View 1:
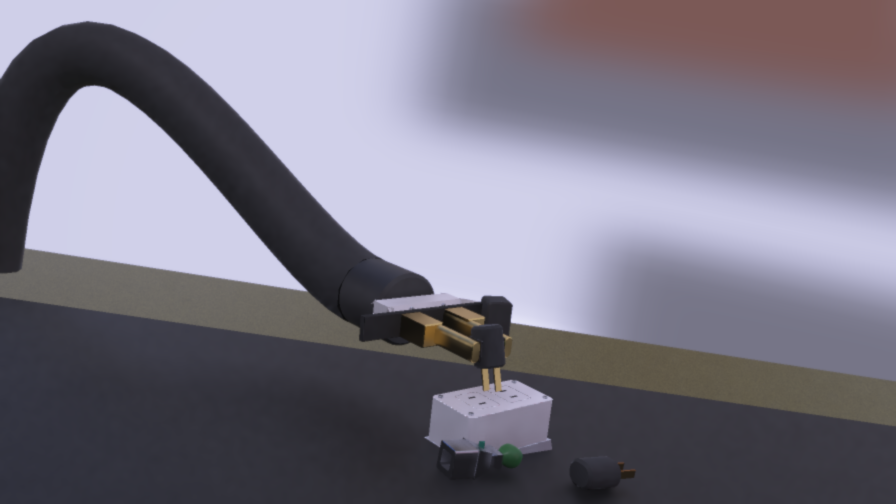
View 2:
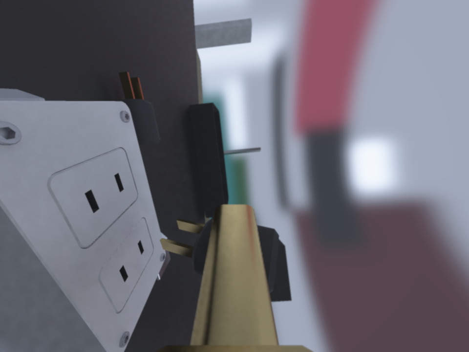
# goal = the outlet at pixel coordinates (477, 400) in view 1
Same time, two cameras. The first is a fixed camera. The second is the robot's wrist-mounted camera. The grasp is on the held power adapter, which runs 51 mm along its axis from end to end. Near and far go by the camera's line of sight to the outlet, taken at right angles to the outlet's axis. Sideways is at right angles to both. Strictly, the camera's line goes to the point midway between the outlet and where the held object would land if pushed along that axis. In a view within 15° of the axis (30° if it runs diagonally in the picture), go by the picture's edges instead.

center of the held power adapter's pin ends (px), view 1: [492, 391]
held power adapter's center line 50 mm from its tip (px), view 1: [486, 326]
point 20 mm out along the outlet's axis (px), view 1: [480, 376]
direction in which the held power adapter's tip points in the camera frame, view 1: [0.09, 1.00, -0.03]
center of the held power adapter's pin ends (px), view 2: [170, 232]
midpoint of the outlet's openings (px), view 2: [133, 259]
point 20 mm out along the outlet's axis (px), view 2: [179, 259]
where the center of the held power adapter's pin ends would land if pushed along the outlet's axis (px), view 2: [146, 232]
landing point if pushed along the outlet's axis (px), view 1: [490, 405]
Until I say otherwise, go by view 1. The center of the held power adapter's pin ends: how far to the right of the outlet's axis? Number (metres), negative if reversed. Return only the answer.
0.0108
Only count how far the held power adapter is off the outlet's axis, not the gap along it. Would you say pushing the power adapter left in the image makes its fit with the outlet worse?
No
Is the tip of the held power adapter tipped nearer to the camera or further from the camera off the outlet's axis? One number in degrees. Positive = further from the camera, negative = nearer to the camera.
-12
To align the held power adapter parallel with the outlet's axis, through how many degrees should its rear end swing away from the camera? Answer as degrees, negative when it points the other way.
-12
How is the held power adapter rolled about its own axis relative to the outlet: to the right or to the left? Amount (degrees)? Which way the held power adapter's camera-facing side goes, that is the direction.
right, 5°
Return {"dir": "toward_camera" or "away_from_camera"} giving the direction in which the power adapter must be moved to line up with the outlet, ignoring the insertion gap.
{"dir": "away_from_camera"}
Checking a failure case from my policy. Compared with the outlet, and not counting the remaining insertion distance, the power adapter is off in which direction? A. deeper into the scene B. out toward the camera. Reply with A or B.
B
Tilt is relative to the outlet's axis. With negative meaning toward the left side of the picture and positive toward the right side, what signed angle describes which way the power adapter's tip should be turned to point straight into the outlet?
-12°
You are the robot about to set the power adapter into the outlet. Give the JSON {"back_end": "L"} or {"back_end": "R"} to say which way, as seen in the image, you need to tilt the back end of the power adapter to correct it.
{"back_end": "R"}
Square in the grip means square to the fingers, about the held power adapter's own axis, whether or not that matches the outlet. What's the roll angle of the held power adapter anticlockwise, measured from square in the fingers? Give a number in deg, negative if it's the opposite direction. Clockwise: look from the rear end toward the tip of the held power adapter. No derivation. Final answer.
5
